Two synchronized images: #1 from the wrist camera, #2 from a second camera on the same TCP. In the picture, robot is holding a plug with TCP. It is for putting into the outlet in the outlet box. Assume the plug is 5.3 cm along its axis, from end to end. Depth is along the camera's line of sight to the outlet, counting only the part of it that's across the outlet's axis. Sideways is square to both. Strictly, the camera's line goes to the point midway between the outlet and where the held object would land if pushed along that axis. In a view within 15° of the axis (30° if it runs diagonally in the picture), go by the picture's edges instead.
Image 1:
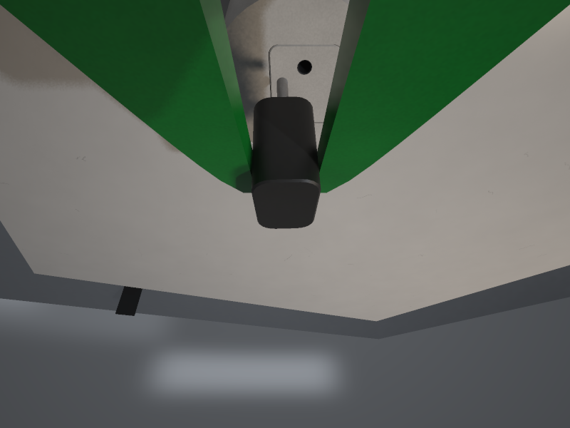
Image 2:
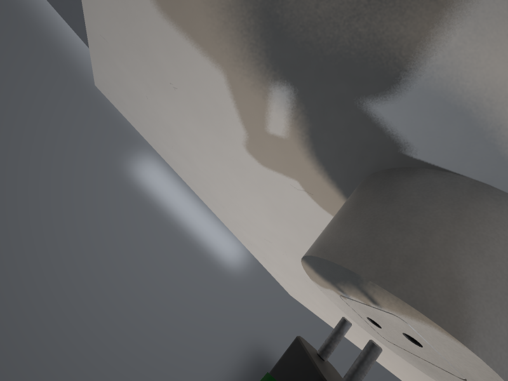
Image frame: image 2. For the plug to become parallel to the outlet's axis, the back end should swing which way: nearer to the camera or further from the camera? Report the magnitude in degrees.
7° nearer

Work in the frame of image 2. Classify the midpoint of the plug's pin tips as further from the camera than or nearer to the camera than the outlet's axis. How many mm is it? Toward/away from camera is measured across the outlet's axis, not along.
5 mm nearer

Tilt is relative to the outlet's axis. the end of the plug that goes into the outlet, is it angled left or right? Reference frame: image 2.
right
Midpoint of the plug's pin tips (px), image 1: [282, 100]
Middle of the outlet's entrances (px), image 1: [303, 88]
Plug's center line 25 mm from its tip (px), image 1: [283, 146]
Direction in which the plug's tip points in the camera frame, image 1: [-0.03, -0.90, 0.44]
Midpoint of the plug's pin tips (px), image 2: [360, 330]
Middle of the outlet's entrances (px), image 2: [391, 330]
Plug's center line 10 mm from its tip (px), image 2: [344, 354]
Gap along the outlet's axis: 8 mm
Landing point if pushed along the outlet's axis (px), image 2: [371, 312]
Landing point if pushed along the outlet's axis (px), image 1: [282, 90]
